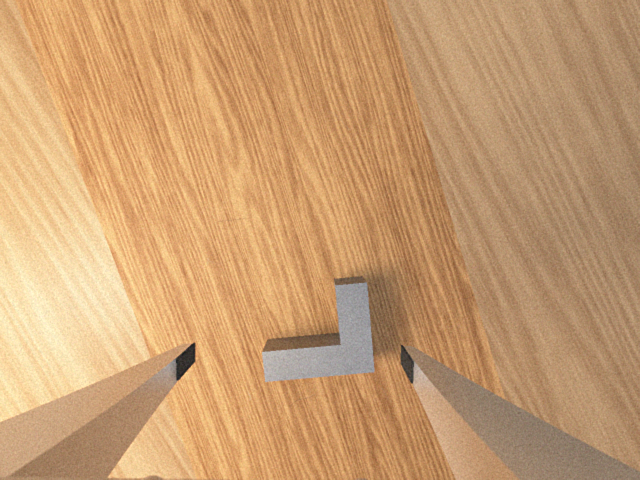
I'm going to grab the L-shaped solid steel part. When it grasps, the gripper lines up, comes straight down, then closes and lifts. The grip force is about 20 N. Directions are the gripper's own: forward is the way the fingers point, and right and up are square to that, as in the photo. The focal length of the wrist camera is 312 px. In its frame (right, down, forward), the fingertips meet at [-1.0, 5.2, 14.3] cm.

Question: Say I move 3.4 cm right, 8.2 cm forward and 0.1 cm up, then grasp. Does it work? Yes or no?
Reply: Yes

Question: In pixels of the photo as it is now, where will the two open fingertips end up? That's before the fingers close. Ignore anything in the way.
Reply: [288, 301] and [419, 302]

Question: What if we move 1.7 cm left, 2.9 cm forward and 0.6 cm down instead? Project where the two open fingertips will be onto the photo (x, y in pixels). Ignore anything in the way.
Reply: [186, 339] and [356, 341]

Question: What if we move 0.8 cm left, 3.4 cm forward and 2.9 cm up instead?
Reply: [204, 274] and [372, 276]

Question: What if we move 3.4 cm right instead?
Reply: [268, 352] and [473, 355]
